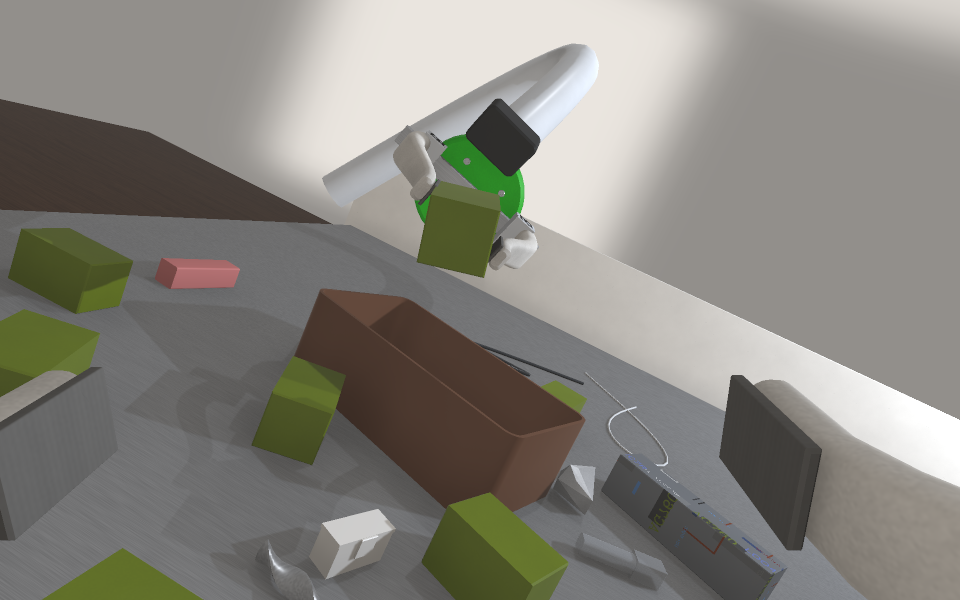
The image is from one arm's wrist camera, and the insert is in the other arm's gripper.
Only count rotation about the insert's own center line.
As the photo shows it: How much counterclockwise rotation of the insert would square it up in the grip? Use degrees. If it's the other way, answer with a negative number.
-29

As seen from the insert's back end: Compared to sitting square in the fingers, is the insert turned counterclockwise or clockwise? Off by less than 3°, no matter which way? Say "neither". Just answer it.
Clockwise

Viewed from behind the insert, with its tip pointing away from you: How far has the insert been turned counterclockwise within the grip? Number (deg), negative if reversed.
-29
